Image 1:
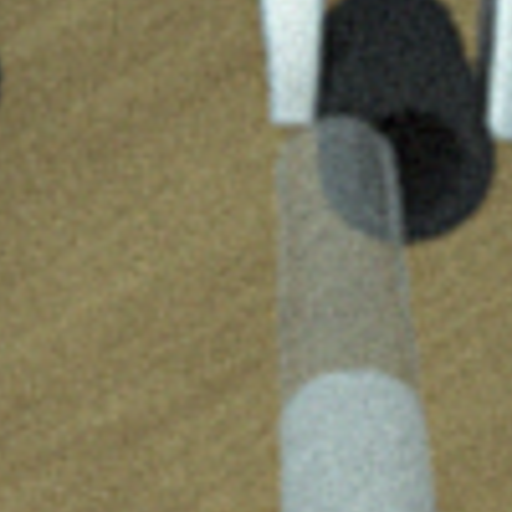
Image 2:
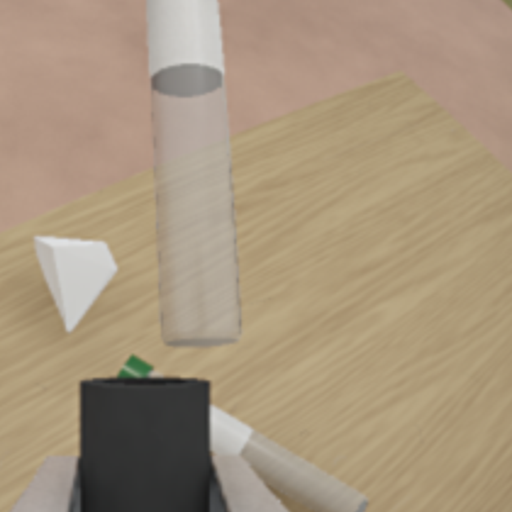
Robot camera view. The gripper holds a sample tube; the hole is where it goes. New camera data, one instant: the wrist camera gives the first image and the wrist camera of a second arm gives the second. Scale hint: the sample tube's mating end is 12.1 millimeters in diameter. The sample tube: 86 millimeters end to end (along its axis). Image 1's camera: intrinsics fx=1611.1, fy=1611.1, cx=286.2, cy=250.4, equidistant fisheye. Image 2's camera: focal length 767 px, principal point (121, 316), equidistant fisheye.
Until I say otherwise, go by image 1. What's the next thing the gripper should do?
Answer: Tilt the sample tube's back end 10° nearer to the camera, pivoting on its tip. Move the sample tube 7.8 mm to the right and 3.4 mm further from the camera. Then push it straight in.
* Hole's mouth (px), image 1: (407, 162)
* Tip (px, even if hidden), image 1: (334, 162)
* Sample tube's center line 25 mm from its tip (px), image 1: (344, 302)
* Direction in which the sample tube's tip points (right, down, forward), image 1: [-0.01, -0.56, 0.83]
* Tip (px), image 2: (201, 342)
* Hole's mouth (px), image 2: (145, 381)
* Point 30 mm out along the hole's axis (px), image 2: (144, 182)
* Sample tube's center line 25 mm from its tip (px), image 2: (193, 182)
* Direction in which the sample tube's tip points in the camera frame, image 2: [0.03, 0.99, -0.17]
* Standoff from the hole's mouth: 5.8 mm
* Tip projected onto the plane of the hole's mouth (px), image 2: (201, 382)
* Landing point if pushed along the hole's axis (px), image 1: (333, 142)
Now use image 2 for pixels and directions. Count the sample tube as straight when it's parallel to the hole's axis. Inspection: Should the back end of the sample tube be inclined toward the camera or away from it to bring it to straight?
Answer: The back end should be inclined 9° toward the camera.
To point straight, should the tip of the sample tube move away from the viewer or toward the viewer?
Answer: away
